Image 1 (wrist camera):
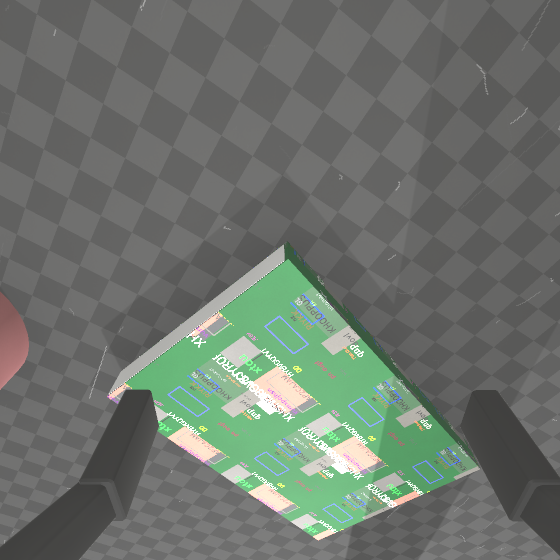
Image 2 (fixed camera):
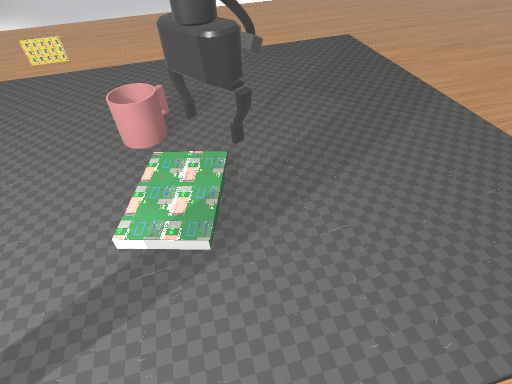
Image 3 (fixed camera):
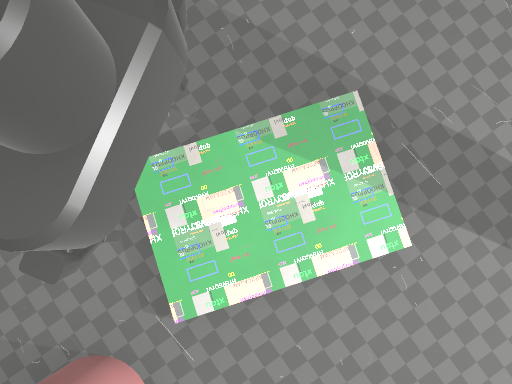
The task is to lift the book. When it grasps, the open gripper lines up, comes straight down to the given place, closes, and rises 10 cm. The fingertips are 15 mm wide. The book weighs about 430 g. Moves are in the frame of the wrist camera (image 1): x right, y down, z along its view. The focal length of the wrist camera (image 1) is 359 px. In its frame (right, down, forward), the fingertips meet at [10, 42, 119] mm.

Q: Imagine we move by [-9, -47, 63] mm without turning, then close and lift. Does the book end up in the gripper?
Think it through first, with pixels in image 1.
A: Open fingertips: [181, 271] and [383, 271]
Their height above the table: 5 mm
Way in: clear.
The fingers overlap it by 16 mm from their tips.
They meet a corner or a slope.
That's too steep for friction to hold.
Answer: No.

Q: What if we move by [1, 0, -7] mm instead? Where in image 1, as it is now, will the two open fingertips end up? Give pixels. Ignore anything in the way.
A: [152, 417] and [482, 417]

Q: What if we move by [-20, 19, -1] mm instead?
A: [94, 468] and [406, 469]
